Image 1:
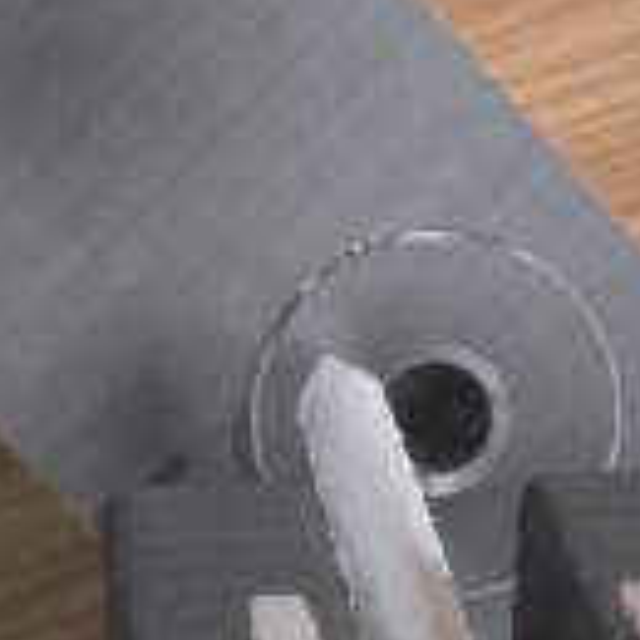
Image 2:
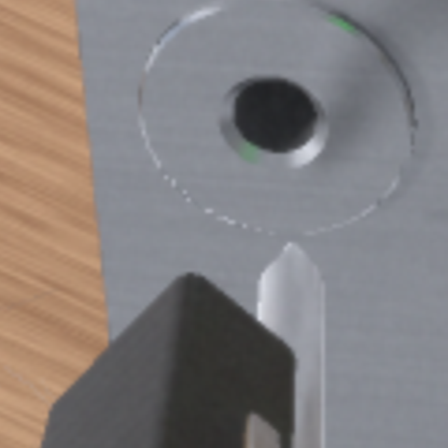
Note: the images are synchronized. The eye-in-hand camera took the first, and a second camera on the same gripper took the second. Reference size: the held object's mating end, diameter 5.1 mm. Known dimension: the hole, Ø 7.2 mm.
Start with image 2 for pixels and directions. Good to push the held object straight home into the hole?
No. Swing the held object's back end 6° to the left and 14° further from the camera, pivoting on its leading end. Move the held object 4.7 mm to the left and 7.2 mm nearer to the camera. Then guide it straight in.
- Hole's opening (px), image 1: [438, 420]
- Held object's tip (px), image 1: [326, 361]
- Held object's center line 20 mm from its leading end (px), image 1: [370, 498]
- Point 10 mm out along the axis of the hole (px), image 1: [462, 442]
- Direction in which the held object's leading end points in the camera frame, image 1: [-0.11, -0.47, 0.88]
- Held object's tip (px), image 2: [293, 246]
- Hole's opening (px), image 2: [272, 123]
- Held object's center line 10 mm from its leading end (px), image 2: [291, 300]
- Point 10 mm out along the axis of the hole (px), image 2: [248, 192]
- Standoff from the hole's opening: 5.6 mm
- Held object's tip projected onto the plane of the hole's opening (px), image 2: [305, 207]
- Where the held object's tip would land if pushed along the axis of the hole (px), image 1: [317, 351]
